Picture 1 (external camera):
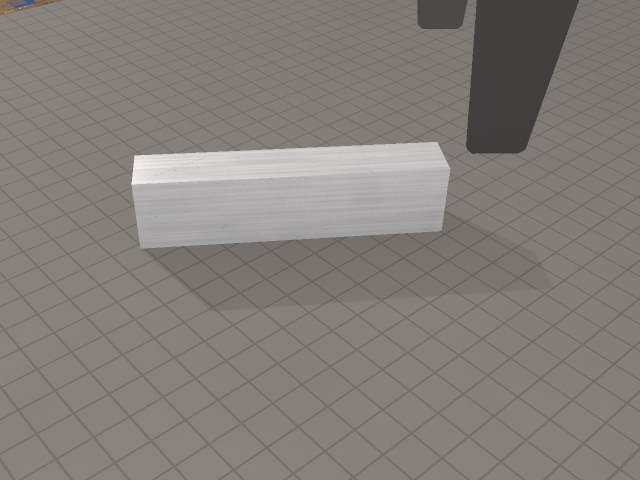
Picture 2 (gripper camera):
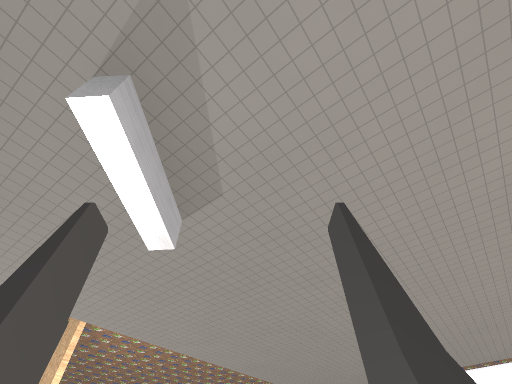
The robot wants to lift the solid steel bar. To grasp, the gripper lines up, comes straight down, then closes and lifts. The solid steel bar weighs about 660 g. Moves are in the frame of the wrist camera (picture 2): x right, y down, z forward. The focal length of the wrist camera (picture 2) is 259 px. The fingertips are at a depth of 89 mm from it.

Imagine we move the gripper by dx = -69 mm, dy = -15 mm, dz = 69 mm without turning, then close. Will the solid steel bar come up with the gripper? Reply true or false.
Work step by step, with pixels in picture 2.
Open fingertips: (55, 181) and (186, 181)
Their height above the table: 35 mm
Way in: clear.
Between the pads: nothing. They close 4 mm short of it.
Answer: false

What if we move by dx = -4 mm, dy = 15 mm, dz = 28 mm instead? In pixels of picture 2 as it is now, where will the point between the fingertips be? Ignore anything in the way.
(218, 242)

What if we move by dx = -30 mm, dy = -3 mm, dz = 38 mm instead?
(168, 201)

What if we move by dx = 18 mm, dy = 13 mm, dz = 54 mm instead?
(265, 230)

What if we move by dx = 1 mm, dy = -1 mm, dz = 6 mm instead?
(223, 212)
